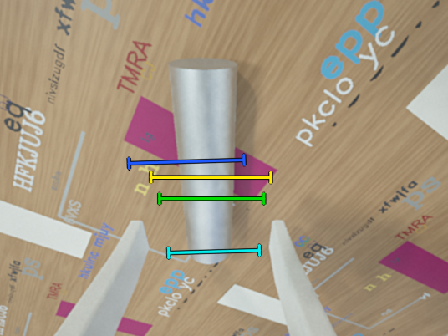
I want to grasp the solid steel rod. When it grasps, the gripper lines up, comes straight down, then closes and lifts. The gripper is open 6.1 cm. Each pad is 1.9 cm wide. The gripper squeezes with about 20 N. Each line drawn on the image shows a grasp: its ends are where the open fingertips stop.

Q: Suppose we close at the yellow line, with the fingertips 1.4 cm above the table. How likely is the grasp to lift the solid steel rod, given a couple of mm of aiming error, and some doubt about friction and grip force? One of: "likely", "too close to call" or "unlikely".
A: likely
